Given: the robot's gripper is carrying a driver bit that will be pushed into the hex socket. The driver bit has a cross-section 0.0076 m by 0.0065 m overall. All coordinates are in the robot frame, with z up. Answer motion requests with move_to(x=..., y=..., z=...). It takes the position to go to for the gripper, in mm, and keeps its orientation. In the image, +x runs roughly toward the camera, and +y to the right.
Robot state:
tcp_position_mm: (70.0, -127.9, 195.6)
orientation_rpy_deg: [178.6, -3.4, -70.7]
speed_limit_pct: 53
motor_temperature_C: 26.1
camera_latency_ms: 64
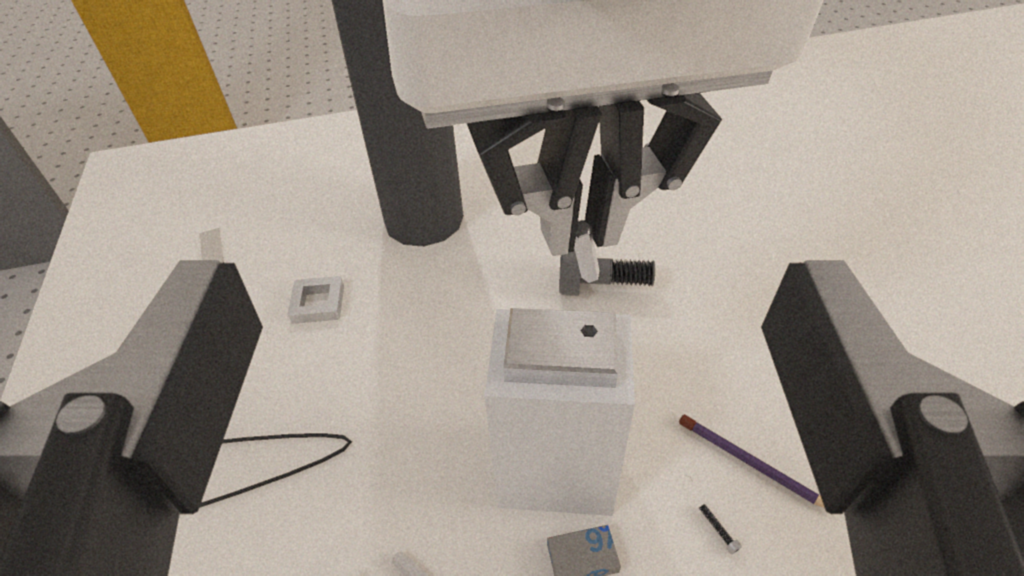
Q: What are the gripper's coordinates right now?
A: (70.0, -127.9, 195.6)
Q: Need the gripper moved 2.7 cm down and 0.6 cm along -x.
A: move_to(x=64.0, y=-127.9, z=168.6)
